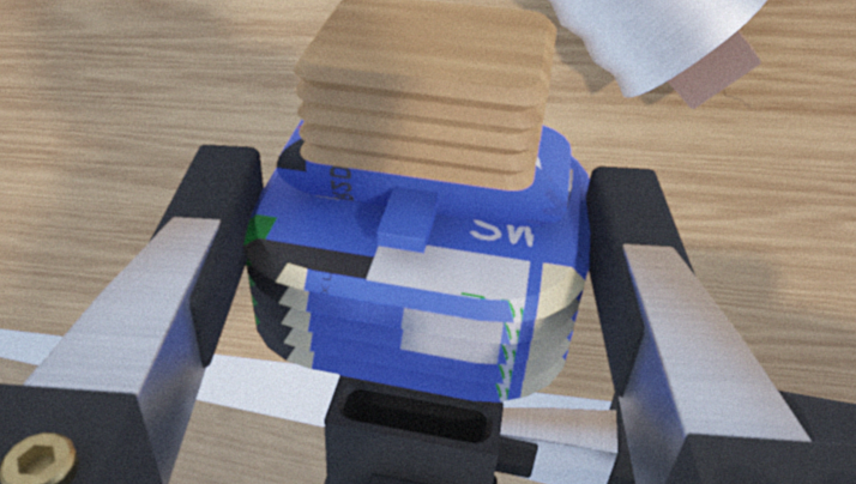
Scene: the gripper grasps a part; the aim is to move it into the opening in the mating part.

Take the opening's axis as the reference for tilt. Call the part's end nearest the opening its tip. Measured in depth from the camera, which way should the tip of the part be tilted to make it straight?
Toward the camera
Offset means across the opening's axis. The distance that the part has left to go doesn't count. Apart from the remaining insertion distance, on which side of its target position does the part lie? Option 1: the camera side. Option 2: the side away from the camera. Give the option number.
1
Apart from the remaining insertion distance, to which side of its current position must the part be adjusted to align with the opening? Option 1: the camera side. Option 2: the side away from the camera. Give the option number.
2
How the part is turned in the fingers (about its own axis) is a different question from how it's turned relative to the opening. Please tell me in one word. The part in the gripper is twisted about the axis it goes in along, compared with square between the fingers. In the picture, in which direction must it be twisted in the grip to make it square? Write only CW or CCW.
CCW
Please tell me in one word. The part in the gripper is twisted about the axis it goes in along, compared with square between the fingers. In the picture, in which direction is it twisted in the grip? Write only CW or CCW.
CW
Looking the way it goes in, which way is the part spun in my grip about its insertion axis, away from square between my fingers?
Clockwise
